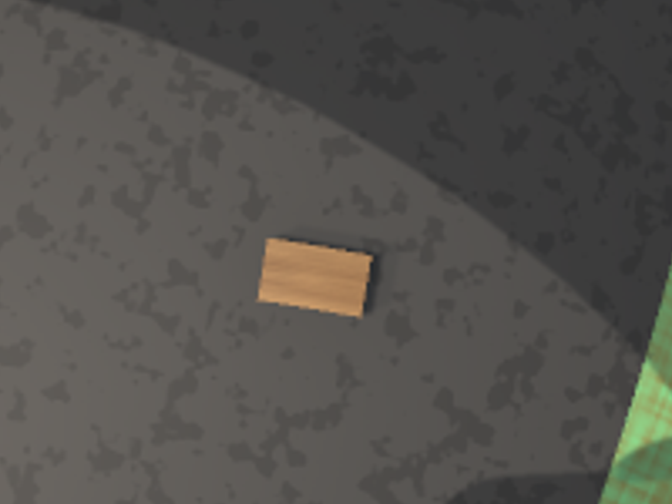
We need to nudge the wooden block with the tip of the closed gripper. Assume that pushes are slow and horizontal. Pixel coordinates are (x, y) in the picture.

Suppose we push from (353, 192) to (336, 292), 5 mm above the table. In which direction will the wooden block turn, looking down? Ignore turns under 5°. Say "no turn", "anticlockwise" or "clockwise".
clockwise
